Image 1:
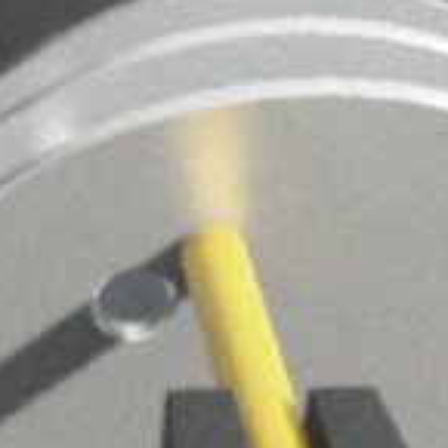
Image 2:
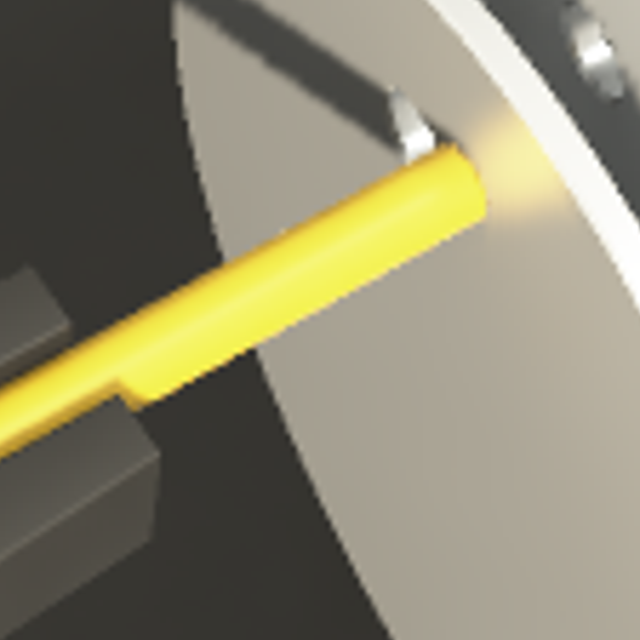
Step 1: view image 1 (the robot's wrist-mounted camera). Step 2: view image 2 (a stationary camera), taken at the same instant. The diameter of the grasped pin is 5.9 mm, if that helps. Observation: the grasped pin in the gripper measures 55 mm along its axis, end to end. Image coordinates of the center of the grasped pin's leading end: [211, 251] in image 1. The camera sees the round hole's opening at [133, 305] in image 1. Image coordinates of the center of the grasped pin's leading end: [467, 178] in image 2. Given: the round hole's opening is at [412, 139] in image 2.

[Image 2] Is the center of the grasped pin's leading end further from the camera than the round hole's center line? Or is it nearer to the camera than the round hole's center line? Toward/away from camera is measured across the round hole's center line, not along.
Nearer

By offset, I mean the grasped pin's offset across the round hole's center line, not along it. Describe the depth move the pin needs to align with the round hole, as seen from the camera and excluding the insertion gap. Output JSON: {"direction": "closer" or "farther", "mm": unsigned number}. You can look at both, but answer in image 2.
{"direction": "farther", "mm": 8.4}

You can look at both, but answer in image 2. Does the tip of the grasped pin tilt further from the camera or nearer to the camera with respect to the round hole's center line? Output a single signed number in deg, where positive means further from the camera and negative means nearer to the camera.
1

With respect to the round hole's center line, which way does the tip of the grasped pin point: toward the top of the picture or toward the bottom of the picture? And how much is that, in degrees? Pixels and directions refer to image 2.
3 degrees up

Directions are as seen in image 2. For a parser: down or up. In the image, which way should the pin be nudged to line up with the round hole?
up
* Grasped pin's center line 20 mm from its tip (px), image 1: [243, 362]
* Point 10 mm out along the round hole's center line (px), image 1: [139, 359]
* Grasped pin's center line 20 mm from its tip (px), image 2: [225, 312]
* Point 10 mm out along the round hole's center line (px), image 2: [290, 198]
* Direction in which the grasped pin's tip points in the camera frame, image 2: [0.84, -0.47, 0.25]
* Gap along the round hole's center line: 0.3 mm
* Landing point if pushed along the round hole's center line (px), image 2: [470, 176]
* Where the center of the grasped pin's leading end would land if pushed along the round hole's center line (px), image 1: [211, 249]
